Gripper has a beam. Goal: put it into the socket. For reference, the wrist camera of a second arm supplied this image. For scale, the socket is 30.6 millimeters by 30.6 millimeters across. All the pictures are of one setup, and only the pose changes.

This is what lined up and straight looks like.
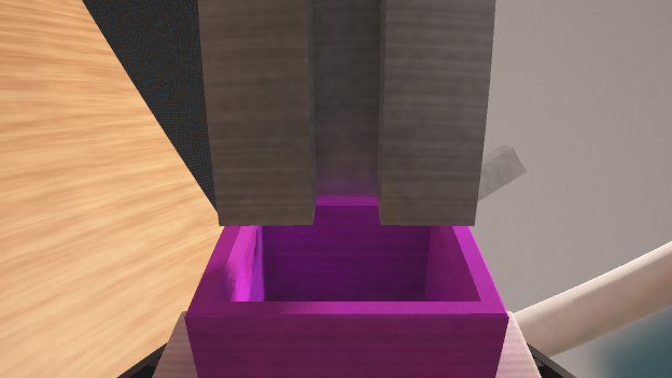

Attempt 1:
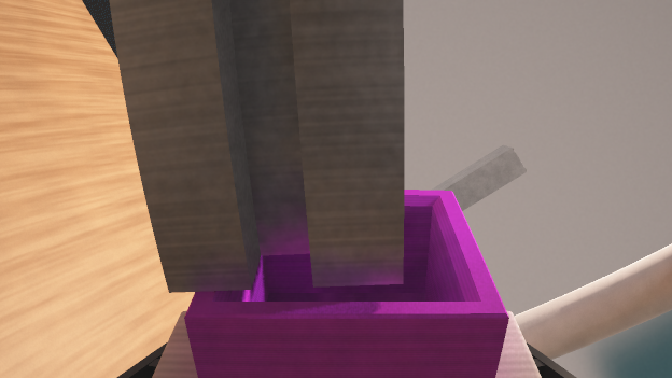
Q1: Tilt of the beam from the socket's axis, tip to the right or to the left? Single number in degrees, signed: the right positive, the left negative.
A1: +3
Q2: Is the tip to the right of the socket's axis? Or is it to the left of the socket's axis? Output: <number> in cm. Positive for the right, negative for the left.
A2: -0.8
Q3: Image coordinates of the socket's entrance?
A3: (346, 237)

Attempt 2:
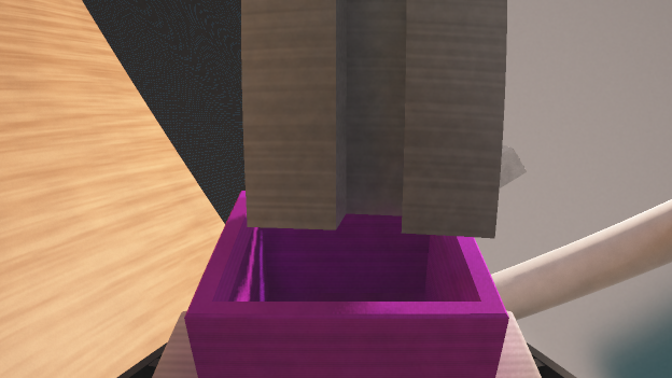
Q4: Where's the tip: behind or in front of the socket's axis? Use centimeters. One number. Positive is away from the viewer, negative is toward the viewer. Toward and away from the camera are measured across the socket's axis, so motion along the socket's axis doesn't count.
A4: +0.1
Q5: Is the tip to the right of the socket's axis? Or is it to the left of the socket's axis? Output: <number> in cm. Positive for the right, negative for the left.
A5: +0.5
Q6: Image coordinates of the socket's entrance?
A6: (346, 237)

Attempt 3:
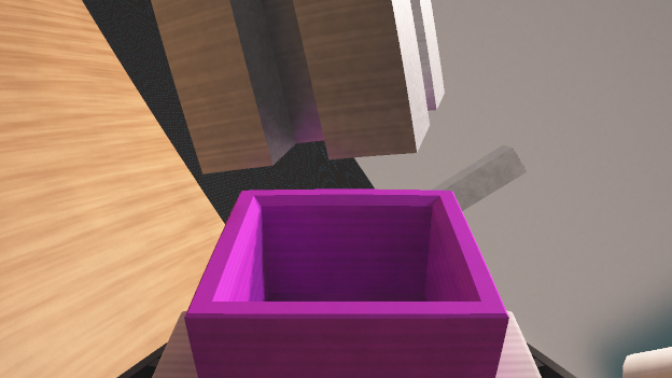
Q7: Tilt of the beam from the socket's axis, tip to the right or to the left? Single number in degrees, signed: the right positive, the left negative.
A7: +11
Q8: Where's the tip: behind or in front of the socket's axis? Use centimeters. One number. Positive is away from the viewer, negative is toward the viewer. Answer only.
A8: +0.8
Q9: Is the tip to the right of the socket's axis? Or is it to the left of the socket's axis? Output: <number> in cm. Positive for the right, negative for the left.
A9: -0.2
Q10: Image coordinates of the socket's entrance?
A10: (346, 237)

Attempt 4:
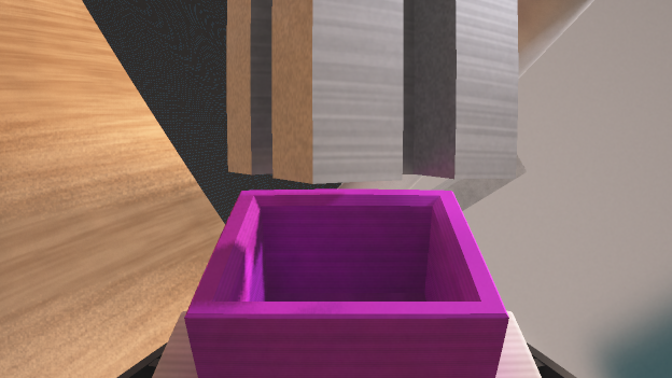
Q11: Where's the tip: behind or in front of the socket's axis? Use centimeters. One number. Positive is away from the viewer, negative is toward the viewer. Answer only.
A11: 0.0
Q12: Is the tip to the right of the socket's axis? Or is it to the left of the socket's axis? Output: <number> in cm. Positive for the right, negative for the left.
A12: +0.2
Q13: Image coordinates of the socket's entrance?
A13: (346, 237)

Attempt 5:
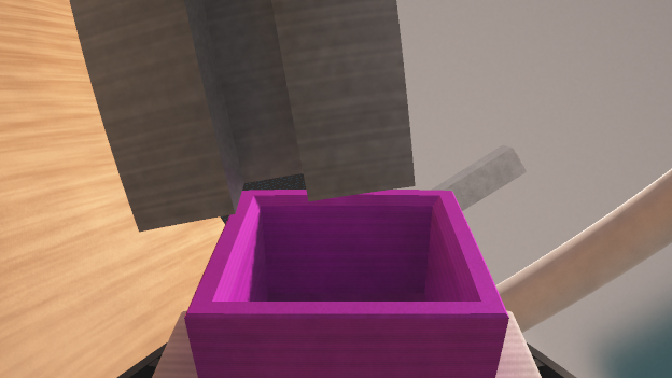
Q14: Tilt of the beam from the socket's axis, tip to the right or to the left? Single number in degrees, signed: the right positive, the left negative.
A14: +8
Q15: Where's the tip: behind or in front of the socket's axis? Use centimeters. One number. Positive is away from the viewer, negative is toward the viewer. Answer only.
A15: -0.4
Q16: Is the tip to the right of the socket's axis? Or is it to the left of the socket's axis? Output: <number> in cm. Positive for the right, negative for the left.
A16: -0.9
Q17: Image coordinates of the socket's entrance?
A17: (346, 237)

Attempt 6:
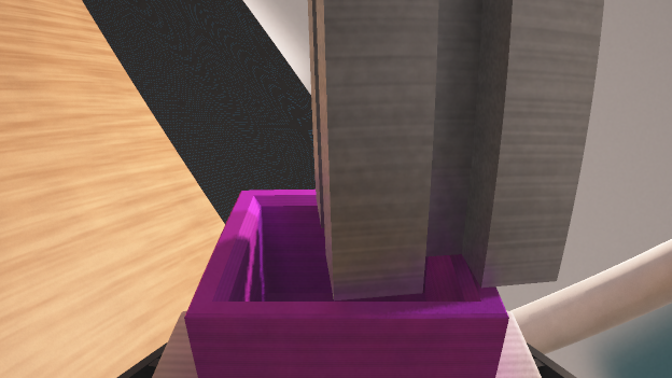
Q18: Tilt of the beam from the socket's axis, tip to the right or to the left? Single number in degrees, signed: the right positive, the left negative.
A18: +1
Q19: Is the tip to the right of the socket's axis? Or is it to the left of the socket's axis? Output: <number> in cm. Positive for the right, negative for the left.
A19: +1.1
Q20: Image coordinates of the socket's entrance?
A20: (346, 237)

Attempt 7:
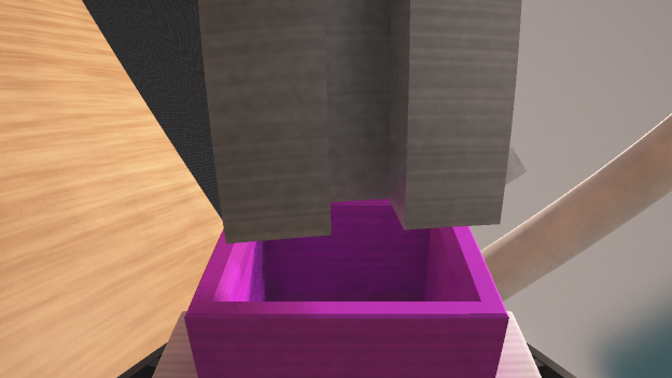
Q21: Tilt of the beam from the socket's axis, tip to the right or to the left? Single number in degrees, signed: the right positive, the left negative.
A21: +1
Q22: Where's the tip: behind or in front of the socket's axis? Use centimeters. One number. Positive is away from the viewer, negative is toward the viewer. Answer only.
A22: -0.5
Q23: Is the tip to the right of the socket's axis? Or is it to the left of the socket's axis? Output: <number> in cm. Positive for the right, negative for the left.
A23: 0.0
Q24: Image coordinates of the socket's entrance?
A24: (346, 237)
